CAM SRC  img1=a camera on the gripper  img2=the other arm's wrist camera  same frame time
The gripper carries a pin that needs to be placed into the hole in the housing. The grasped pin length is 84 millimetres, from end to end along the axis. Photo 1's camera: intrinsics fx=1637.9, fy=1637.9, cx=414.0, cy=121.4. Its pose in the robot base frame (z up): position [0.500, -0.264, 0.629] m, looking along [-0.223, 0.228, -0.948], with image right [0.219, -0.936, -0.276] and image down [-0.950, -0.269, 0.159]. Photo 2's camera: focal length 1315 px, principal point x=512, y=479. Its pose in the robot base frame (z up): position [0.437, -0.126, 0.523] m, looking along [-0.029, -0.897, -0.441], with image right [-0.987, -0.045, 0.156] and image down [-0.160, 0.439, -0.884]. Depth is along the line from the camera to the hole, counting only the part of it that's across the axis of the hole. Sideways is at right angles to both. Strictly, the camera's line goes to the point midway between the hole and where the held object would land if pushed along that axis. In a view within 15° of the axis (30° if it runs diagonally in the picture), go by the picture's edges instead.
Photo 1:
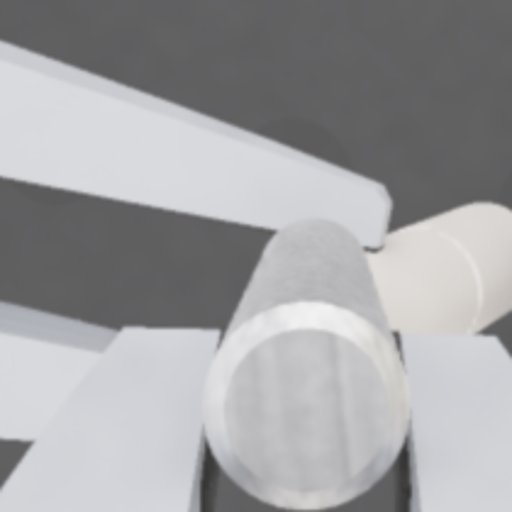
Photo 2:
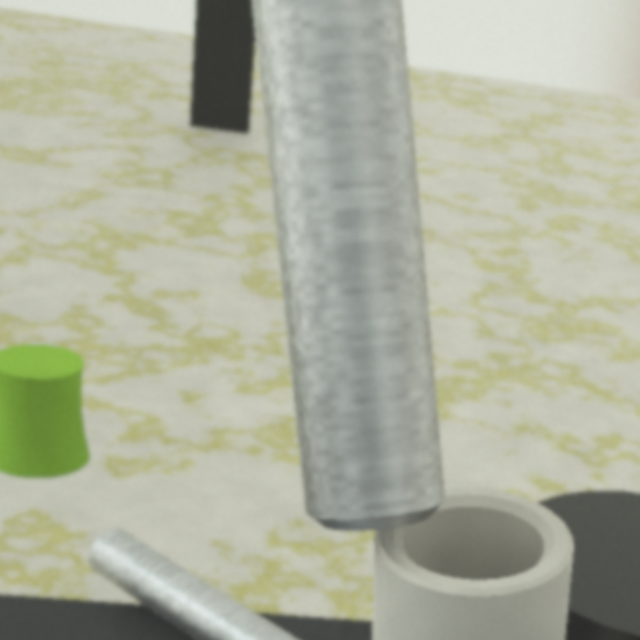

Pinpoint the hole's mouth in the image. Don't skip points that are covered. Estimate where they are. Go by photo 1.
x=317, y=342
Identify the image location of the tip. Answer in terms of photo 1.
x=314, y=270
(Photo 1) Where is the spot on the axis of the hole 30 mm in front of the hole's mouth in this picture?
x=195, y=403
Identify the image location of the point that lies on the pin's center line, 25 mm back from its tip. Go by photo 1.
x=313, y=295
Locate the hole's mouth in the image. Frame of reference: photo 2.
x=474, y=535
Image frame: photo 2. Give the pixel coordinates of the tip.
x=377, y=519
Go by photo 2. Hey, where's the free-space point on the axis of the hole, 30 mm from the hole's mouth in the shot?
x=492, y=177
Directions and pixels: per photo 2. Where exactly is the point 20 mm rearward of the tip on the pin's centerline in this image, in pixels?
x=353, y=269
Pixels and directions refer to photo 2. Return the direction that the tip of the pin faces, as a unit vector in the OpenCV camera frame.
[0.08, 0.98, 0.17]
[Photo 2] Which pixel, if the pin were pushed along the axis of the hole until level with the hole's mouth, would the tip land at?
x=377, y=538
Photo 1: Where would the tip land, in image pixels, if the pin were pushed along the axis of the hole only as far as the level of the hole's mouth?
x=320, y=268
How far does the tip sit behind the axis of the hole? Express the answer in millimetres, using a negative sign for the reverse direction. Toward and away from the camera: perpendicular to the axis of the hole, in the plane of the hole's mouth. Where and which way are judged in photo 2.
-0.9
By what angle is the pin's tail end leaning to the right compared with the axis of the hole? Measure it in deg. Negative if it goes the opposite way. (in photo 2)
-7
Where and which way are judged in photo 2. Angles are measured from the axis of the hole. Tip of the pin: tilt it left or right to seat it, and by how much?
Left by 7°
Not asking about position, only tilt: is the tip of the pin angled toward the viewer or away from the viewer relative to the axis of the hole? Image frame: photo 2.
Toward
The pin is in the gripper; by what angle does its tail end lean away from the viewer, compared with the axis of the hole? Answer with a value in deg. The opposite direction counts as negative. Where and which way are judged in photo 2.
20
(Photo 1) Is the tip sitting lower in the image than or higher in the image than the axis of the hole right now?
Higher
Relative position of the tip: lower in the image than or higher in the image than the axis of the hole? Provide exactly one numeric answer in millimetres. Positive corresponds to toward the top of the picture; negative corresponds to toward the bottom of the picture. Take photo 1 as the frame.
7.0
